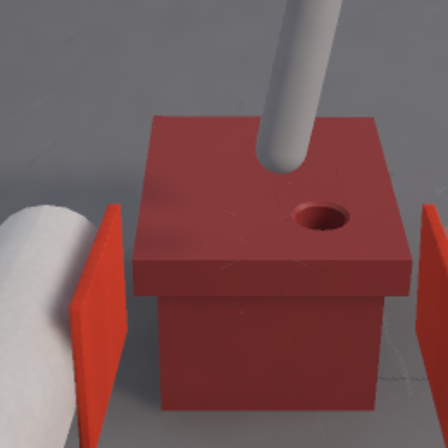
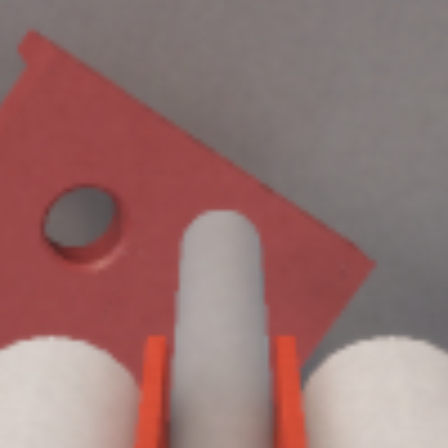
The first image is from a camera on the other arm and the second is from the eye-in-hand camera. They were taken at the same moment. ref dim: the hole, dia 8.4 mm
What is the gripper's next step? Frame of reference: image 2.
Tilt the gripped cylinder's back end 13.9° right, pivoting on its tip. Shift the gripped cylinder 11.5 mm left and 2.1 mm toward the bottom of the picture. Then guide it straight in.
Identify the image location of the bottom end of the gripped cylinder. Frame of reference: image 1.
[275, 171]
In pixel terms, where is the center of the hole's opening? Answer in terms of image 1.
[320, 215]
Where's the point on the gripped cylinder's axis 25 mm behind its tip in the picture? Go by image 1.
[312, 11]
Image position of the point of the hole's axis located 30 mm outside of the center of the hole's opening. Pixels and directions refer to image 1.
[329, 44]
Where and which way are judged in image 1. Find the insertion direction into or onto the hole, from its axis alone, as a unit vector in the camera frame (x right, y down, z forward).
[-0.02, 0.87, 0.50]
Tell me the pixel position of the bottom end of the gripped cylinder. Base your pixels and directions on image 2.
[221, 237]
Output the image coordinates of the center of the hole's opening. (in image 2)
[86, 228]
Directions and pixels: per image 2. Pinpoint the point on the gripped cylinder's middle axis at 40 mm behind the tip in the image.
[221, 399]
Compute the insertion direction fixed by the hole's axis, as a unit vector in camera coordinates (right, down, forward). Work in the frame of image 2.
[-0.24, -0.35, 0.90]
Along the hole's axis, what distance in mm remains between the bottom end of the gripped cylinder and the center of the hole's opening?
12.6 mm
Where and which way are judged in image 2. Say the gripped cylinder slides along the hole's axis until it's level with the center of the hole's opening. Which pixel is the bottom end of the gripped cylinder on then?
[192, 201]
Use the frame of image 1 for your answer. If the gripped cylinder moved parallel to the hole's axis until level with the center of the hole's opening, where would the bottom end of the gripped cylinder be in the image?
[273, 242]
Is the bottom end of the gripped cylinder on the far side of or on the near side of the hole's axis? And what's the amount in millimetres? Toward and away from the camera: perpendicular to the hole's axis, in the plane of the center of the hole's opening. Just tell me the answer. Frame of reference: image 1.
near side, 9.1 mm
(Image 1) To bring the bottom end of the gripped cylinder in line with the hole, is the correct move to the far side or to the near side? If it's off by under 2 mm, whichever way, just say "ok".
far side
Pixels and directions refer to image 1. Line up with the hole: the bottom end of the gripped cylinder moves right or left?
right
